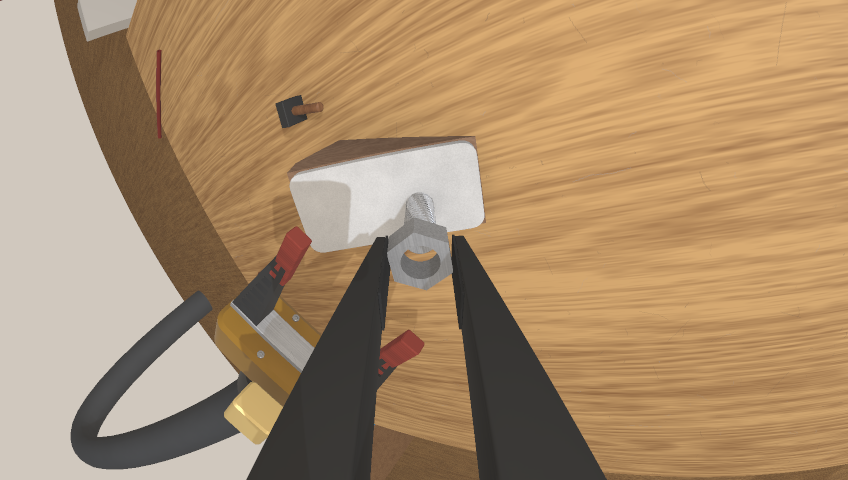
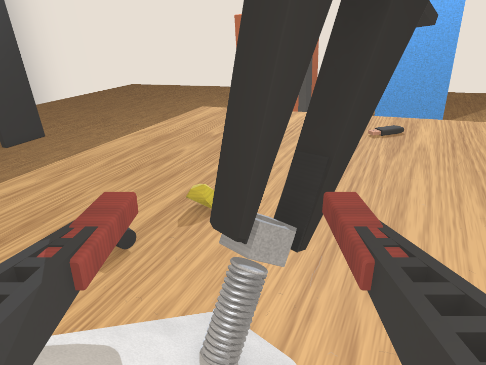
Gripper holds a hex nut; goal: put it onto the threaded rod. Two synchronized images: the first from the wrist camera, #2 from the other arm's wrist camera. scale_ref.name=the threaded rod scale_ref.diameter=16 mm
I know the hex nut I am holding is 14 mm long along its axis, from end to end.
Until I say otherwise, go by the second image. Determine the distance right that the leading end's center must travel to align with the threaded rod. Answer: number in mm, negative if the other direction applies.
0
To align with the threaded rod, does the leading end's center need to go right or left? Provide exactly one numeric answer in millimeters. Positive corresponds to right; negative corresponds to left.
0
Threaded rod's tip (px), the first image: (420, 240)
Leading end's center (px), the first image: (420, 245)
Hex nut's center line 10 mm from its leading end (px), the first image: (420, 258)
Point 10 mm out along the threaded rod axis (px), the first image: (420, 251)
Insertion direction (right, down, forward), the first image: [-0.02, -0.51, 0.86]
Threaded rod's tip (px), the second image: (249, 264)
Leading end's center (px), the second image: (253, 251)
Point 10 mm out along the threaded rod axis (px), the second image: (257, 239)
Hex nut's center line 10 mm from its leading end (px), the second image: (261, 227)
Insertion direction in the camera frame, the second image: [-0.31, 0.95, 0.01]
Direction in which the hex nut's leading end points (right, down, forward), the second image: [-0.31, 0.95, 0.01]
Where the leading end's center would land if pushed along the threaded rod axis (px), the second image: (249, 264)
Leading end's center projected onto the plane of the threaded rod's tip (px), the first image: (420, 240)
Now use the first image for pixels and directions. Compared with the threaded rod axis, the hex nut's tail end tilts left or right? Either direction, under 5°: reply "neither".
neither
